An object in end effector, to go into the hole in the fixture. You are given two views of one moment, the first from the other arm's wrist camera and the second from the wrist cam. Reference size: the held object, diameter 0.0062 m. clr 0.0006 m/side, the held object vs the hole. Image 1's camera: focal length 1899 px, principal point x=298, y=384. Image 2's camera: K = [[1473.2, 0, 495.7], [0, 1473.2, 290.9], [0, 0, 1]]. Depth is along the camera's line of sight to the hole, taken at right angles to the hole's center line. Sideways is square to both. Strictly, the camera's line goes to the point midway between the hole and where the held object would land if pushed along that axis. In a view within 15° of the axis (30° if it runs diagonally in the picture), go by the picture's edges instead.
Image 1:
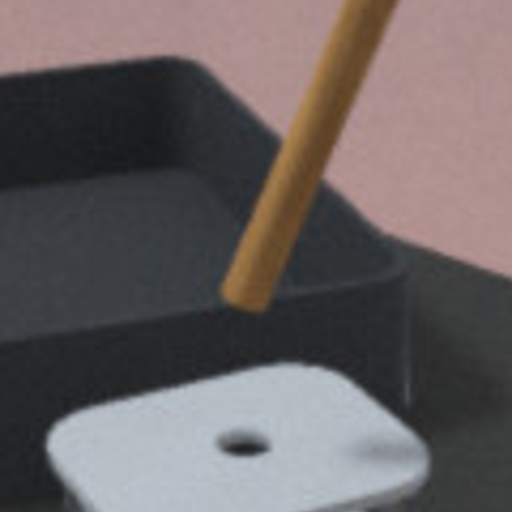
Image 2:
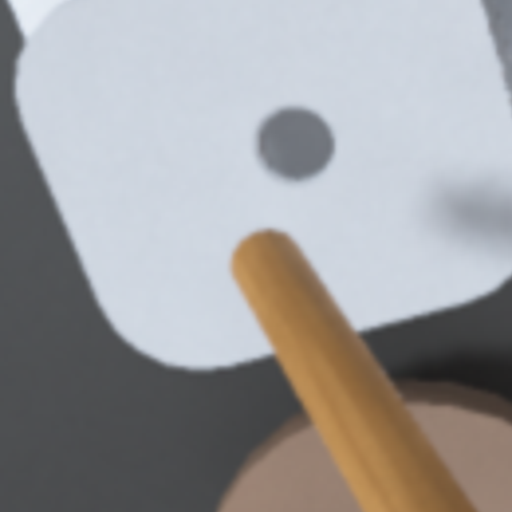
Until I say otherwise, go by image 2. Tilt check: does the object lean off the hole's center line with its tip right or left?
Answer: left
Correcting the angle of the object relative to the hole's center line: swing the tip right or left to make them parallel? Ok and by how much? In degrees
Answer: 22° right
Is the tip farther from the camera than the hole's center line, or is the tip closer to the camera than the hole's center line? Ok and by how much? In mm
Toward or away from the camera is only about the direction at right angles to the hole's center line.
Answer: 3.0 mm farther
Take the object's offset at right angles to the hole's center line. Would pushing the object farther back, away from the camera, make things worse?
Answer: Yes
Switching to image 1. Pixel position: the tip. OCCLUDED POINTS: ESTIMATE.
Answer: x=243, y=298
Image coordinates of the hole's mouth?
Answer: x=245, y=441
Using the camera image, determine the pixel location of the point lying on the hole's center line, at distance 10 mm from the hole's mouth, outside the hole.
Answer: x=243, y=377
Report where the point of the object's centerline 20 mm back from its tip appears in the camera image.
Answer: x=300, y=166
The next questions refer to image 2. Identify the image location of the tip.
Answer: x=266, y=262
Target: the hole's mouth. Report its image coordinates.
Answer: x=296, y=146
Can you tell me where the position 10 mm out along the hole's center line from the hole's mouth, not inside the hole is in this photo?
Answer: x=284, y=178
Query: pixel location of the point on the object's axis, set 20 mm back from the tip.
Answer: x=336, y=376
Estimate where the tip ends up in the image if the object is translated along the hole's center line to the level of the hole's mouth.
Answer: x=296, y=176
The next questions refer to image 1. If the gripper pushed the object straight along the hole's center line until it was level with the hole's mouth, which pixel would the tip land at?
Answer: x=248, y=452
